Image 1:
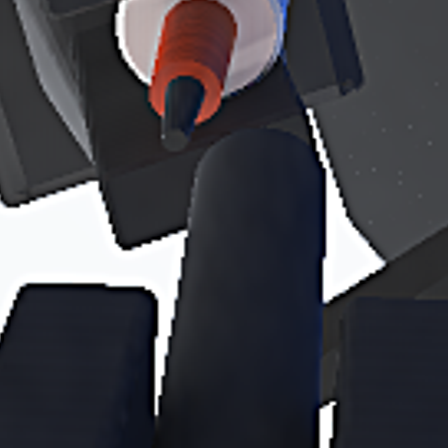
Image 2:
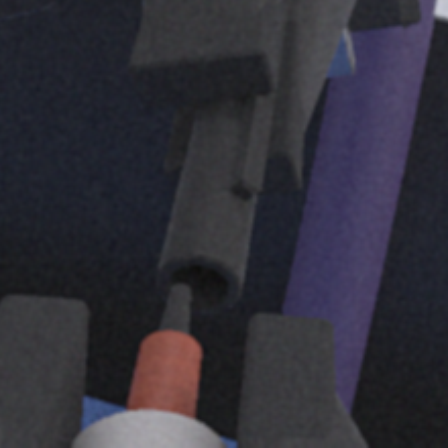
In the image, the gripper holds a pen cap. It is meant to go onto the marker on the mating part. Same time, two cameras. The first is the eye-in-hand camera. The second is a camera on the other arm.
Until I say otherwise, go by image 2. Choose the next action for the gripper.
Swing the pen cap's back end 2° to the left, pivoting on its leading end. Shift the pen cap 1.7 mm to the left and 6.6 mm nearer to the camera. Then guide it straight on.
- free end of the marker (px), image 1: [174, 140]
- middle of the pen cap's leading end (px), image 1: [261, 182]
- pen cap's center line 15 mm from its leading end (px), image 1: [248, 318]
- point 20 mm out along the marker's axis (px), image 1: [137, 302]
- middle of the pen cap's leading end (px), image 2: [198, 287]
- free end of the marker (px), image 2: [180, 290]
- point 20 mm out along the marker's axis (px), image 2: [203, 155]
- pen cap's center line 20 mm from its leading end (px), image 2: [223, 163]
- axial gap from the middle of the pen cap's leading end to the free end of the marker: 6.5 mm
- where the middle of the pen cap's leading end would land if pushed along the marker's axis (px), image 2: [191, 336]
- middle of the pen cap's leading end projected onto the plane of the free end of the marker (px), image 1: [267, 136]

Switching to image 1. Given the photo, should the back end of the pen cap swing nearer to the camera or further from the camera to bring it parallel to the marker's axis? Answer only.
nearer

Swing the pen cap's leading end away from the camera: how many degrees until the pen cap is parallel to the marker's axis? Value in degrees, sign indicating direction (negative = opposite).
+2
